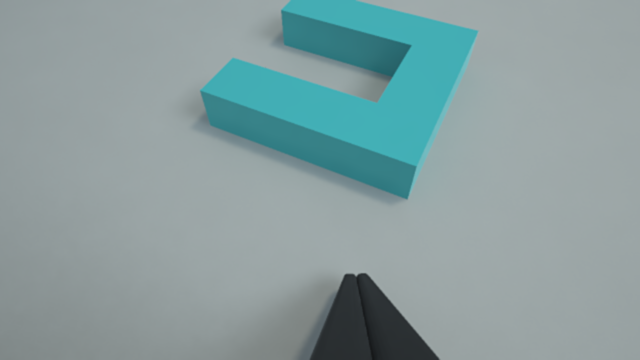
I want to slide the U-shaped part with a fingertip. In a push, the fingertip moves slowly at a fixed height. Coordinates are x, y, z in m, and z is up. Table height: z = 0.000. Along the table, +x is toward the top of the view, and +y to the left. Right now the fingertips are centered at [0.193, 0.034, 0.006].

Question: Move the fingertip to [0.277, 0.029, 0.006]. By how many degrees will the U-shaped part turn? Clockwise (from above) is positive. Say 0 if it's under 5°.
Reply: 0

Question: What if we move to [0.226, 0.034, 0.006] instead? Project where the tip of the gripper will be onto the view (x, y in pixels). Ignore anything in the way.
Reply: [350, 191]
